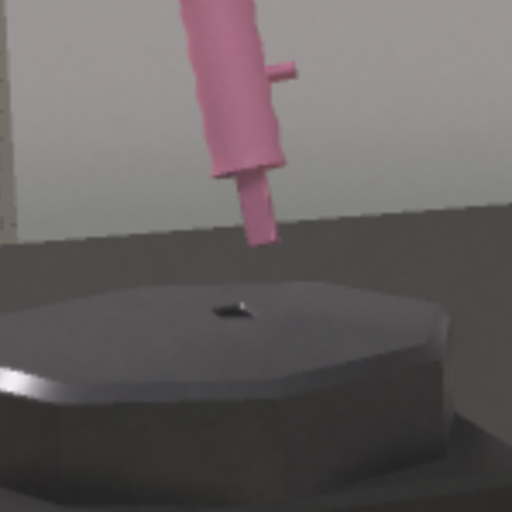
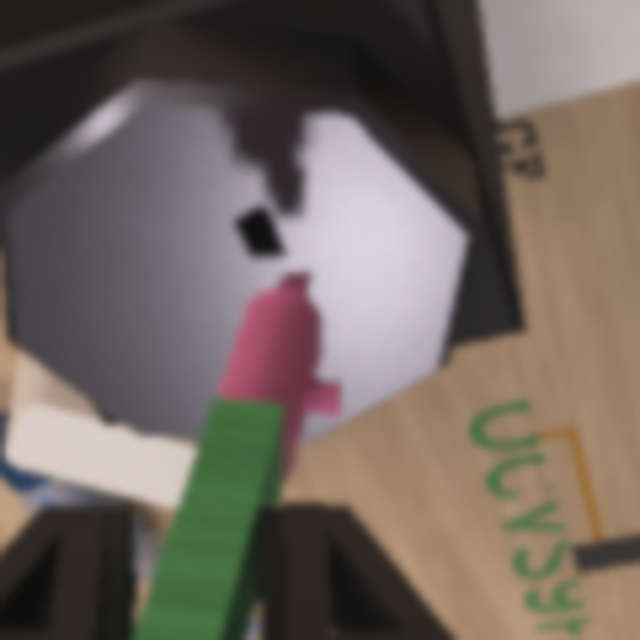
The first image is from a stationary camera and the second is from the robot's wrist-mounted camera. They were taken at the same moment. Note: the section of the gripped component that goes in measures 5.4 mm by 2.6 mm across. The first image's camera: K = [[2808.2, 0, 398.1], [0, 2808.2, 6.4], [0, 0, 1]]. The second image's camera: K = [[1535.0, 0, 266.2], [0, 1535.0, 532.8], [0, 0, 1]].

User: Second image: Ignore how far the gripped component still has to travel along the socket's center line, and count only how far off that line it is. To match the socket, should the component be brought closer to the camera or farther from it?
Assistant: Closer
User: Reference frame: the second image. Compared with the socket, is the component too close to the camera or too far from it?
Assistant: Too far
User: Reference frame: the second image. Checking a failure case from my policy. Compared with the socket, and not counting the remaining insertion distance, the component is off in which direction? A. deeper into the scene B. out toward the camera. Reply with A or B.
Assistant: A
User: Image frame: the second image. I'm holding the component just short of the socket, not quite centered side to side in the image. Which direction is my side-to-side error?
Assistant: Rightward.
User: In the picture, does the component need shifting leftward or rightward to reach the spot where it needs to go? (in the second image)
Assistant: It needs shifting leftward.
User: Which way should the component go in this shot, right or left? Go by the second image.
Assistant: It should go left.
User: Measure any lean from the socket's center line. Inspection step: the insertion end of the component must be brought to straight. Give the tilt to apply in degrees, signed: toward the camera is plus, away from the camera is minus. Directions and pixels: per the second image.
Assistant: 12°
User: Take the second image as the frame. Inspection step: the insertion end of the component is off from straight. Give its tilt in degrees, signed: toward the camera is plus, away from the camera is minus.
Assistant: -12°
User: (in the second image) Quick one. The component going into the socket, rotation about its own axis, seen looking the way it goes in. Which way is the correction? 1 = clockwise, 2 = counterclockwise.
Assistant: 2
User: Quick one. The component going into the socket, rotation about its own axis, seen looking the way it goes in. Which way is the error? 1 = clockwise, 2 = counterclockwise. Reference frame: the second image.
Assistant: 1
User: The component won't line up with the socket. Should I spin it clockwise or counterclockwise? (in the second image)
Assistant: Spin it 19° counterclockwise.
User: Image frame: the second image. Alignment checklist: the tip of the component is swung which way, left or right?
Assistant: right
